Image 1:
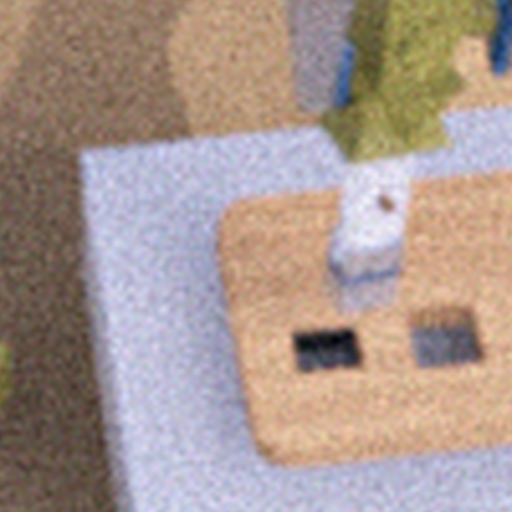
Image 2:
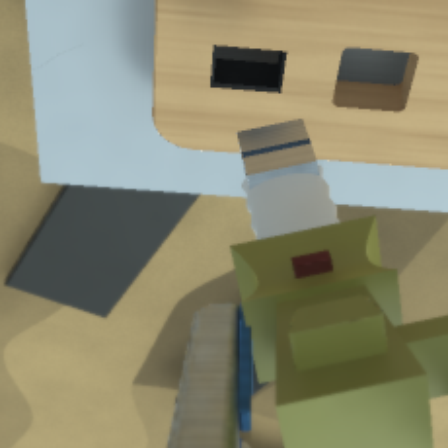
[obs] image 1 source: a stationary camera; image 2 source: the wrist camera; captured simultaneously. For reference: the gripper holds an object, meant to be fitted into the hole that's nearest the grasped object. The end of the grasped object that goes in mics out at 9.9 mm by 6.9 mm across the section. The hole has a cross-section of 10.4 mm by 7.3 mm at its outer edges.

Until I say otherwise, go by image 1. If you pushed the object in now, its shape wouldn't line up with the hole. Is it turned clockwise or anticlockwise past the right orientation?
It's turned anticlockwise past it.
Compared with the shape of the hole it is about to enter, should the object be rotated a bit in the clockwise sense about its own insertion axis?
Yes
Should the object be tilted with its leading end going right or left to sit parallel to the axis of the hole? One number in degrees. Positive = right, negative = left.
1
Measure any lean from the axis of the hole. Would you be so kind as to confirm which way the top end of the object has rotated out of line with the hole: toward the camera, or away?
Away
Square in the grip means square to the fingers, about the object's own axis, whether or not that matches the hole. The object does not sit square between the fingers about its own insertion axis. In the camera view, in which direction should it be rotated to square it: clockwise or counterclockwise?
Clockwise
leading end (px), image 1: (357, 298)
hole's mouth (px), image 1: (327, 349)
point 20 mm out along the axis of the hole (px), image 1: (335, 283)
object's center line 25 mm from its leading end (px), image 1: (378, 176)
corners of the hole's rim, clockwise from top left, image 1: (293, 334), (353, 327), (361, 364), (300, 371)
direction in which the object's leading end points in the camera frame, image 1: [-0.06, 0.79, 0.61]
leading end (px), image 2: (272, 144)
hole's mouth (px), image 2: (247, 69)
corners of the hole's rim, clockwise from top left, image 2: (216, 48), (283, 53), (278, 90), (213, 84)
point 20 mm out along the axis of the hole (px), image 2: (246, 160)
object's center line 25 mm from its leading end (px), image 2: (299, 235)
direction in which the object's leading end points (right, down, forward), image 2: [-0.15, -0.63, 0.77]
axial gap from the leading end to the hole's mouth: 15.8 mm
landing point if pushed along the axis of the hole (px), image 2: (272, 74)
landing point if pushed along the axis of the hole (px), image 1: (350, 349)
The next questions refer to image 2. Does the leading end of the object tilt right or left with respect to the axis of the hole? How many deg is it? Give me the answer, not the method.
8 degrees left
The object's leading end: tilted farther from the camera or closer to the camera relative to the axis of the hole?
farther
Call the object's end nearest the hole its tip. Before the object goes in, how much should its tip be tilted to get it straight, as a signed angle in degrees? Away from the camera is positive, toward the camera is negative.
-15°
